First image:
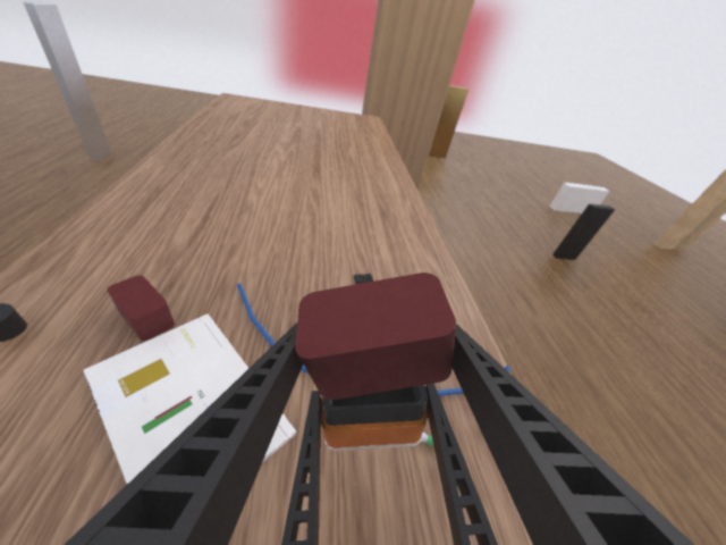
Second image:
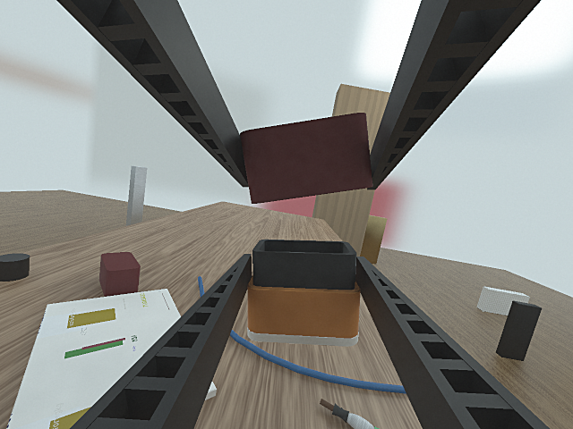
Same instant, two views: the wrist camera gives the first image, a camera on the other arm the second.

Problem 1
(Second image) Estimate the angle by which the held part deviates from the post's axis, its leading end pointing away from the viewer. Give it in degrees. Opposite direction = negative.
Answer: 1
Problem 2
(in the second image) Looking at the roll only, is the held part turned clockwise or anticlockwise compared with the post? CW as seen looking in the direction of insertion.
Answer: anticlockwise
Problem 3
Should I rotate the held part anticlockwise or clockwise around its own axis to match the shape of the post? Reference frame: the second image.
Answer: clockwise
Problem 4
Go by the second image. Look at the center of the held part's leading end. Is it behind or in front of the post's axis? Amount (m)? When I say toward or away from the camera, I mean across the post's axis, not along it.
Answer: in front, 0.004 m
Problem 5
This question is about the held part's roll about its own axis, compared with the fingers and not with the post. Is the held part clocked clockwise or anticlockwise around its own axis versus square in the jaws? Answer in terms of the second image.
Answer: anticlockwise
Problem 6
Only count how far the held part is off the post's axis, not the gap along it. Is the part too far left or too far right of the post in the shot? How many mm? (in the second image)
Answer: Right, 3 mm
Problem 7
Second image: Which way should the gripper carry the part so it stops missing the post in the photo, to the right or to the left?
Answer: It should carry it to the left.
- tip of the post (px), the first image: (373, 381)
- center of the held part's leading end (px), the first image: (381, 357)
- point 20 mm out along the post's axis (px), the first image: (374, 361)
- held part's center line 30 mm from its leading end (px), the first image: (372, 318)
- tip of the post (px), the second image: (303, 246)
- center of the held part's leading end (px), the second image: (309, 193)
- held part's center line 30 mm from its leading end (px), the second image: (302, 138)
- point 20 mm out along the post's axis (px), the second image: (304, 212)
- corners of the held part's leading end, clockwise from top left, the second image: (249, 204), (259, 199), (357, 185), (377, 186)
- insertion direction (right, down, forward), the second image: [-0.01, 0.99, 0.13]
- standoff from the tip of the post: 0.031 m
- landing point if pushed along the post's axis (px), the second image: (308, 248)
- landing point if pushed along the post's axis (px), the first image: (379, 388)
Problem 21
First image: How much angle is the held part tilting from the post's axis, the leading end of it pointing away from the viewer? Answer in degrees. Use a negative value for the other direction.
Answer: 2
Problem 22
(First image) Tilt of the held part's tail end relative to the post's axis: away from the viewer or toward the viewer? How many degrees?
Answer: toward, 2°
